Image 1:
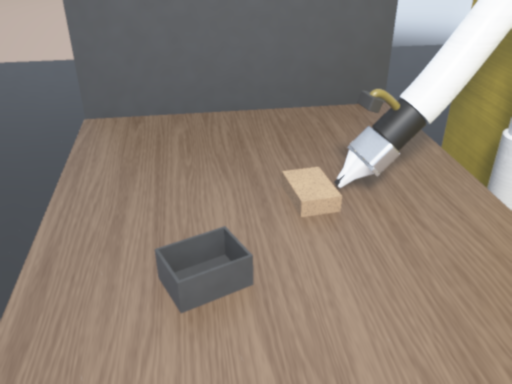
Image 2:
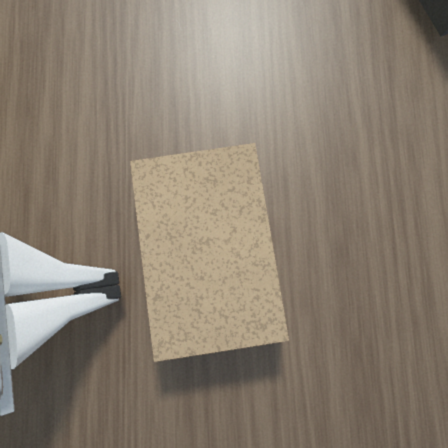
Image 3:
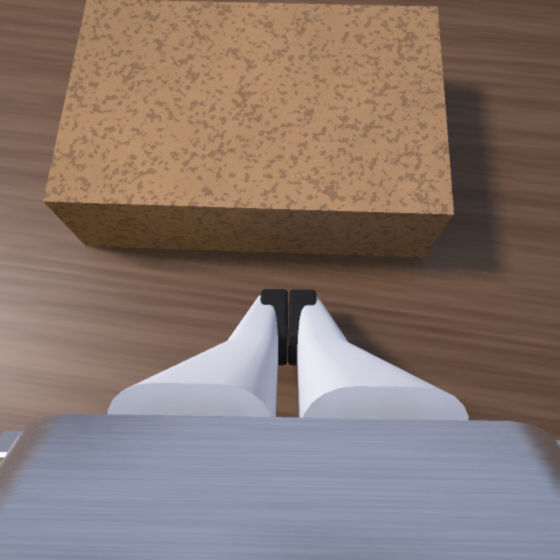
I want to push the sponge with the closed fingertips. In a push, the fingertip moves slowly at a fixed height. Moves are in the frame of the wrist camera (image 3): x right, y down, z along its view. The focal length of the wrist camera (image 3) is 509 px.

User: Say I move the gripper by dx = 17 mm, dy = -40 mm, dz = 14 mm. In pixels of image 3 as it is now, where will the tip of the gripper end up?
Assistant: [342, 174]

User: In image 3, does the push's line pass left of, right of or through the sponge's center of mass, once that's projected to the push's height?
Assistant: Right of it

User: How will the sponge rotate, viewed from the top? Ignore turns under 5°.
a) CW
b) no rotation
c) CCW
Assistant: c

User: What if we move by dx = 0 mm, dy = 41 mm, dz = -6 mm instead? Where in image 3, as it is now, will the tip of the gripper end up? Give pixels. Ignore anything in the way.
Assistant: [288, 453]

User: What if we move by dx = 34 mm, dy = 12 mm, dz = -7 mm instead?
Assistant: [414, 348]

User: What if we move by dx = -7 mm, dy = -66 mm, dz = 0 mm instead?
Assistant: [262, 72]
